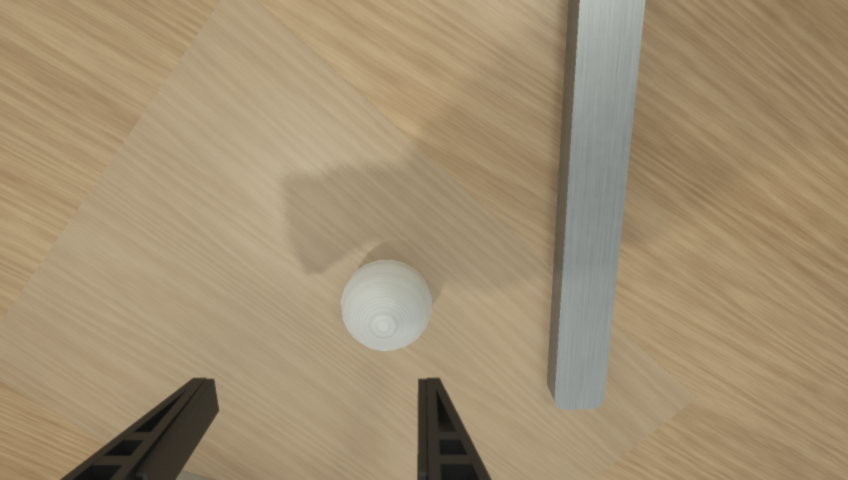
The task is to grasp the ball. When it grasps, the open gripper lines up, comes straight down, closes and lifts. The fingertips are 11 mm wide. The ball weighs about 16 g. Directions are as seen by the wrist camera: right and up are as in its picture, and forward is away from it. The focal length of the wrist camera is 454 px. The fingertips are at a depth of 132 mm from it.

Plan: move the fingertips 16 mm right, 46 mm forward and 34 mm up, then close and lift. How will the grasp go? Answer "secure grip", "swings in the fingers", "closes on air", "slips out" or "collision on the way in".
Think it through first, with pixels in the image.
Open fingertips: (311, 266) and (459, 266)
Their height above the table: 21 mm
Way in: clear.
The fingers overlap it by 10 mm from their tips.
They meet a corner or a slope.
That's too steep for friction to hold.
Answer: slips out

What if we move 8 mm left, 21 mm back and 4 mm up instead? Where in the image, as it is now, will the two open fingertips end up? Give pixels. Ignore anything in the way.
(144, 406) and (383, 406)

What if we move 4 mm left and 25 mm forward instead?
(238, 369) and (406, 369)

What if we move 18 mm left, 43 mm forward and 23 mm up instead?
(221, 297) and (372, 297)

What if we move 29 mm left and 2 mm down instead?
(118, 400) and (319, 400)

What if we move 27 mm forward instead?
(252, 368) and (418, 368)

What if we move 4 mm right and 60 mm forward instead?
(291, 345) and (428, 345)

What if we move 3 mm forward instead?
(221, 391) and (417, 390)

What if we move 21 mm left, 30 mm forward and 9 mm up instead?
(198, 339) and (361, 339)
